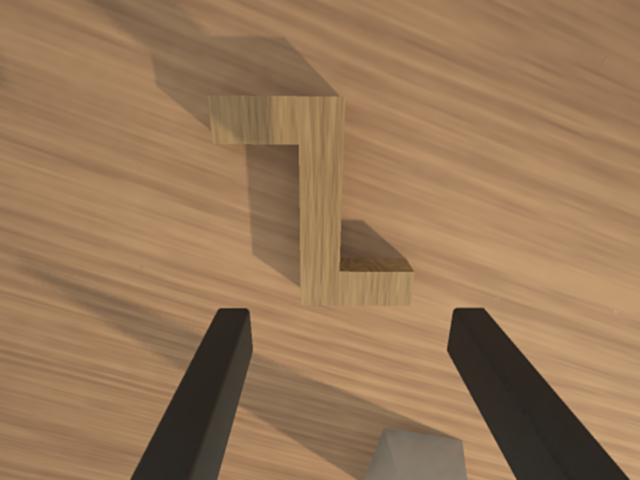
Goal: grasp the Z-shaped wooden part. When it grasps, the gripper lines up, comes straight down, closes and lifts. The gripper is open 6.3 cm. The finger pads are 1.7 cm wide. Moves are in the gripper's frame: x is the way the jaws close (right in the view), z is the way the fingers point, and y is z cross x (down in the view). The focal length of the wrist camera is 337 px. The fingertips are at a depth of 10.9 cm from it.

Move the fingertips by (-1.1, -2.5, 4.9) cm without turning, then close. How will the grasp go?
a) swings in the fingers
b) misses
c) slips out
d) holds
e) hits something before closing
d
